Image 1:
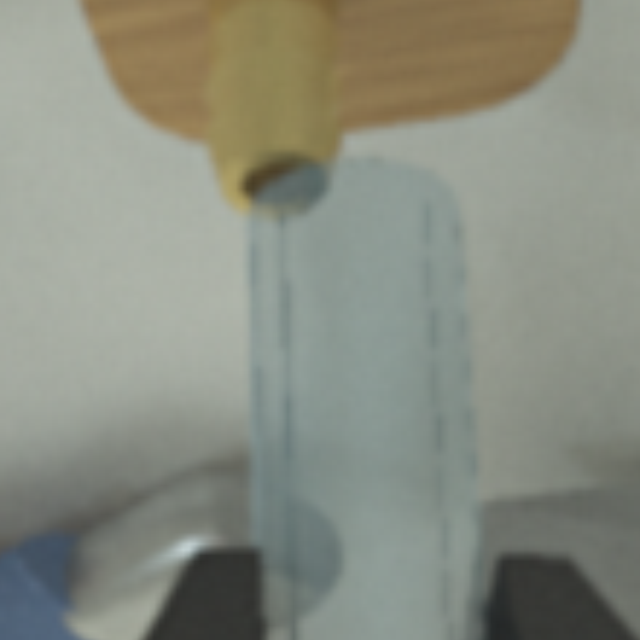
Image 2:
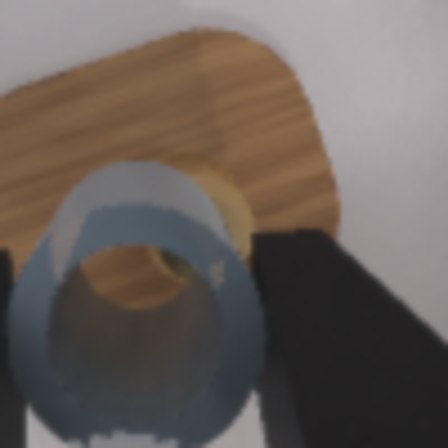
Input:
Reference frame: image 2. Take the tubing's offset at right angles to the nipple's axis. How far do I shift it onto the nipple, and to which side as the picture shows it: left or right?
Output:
7 mm to the right

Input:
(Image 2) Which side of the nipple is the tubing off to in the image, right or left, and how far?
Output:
Left, 7 mm

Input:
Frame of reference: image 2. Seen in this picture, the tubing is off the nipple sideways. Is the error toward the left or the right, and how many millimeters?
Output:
Toward the left, 7 mm

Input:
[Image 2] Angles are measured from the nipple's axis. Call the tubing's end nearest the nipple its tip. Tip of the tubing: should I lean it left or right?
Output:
Left.

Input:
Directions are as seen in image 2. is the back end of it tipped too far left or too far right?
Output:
left

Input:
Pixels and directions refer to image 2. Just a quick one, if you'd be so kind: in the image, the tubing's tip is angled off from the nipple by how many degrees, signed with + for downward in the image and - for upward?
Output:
+5°
